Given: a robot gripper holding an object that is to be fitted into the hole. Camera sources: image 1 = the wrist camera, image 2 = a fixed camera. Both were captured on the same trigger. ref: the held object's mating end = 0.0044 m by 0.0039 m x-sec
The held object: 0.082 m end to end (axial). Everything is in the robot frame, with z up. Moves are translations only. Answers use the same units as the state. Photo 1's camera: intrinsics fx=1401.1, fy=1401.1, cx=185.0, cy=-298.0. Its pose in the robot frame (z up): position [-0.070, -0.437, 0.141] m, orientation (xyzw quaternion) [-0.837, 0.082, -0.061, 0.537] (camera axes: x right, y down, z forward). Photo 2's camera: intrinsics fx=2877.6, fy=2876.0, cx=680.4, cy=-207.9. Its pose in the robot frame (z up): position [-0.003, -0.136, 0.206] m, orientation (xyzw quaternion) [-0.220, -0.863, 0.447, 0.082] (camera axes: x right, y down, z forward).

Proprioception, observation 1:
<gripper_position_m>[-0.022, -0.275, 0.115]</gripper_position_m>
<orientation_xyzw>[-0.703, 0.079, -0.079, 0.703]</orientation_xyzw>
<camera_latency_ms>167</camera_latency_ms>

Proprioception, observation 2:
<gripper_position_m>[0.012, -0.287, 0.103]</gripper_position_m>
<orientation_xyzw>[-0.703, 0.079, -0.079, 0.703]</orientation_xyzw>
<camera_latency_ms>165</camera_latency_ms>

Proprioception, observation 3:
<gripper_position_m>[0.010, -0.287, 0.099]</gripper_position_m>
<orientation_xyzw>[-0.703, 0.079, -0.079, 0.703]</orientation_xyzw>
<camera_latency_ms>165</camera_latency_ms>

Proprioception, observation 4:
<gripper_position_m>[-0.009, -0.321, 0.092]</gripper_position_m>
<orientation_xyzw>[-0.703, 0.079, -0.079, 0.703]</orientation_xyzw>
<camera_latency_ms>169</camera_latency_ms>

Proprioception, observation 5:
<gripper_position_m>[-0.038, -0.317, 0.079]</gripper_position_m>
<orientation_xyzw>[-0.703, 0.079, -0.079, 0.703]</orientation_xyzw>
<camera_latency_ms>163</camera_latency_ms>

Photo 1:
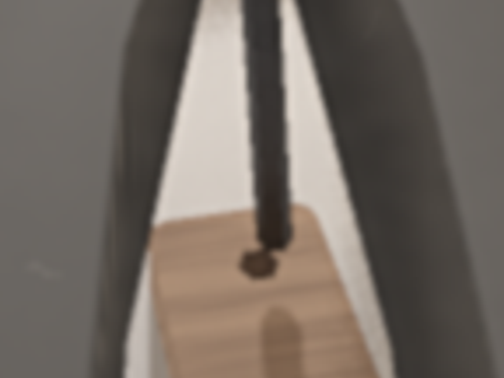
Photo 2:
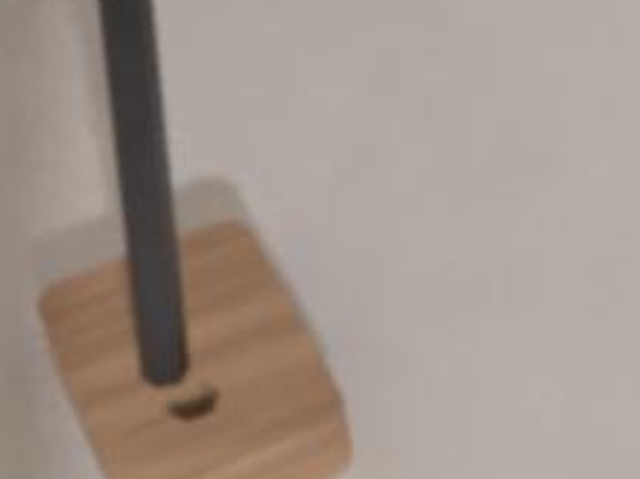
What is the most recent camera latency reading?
163 ms

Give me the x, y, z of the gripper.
[-0.038, -0.317, 0.079]

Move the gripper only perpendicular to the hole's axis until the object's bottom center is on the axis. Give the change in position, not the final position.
[-0.002, 0.000, 0.000]
